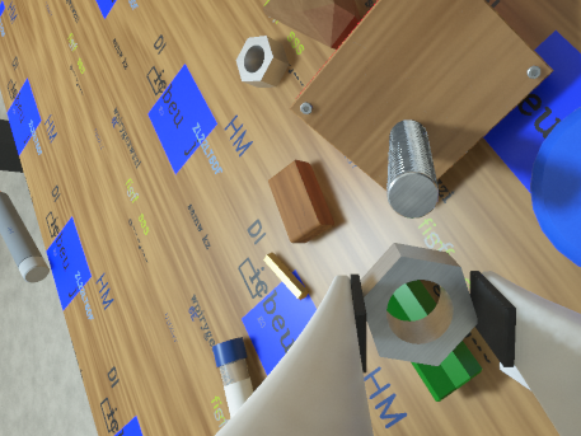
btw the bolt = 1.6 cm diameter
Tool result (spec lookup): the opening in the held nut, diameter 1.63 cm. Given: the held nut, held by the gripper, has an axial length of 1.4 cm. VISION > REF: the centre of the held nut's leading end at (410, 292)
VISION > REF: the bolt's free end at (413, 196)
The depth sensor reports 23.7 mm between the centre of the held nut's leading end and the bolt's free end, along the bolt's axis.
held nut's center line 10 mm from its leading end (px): (417, 306)
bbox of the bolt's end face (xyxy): [389, 174, 437, 217]
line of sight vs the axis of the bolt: 25.1°
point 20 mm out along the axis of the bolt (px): (416, 228)
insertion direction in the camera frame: [0.07, -0.41, 0.91]
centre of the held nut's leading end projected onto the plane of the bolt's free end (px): (408, 246)
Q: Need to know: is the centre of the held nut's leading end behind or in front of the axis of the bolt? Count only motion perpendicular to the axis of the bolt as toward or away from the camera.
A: behind
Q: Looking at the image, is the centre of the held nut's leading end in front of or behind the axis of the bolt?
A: behind
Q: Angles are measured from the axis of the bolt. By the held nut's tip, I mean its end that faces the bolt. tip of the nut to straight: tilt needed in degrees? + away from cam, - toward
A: -15.8°
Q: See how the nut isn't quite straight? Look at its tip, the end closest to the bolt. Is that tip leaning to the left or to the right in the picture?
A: Left
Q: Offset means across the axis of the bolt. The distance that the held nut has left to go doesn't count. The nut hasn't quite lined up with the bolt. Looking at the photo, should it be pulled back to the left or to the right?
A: It should be pulled back to the right.
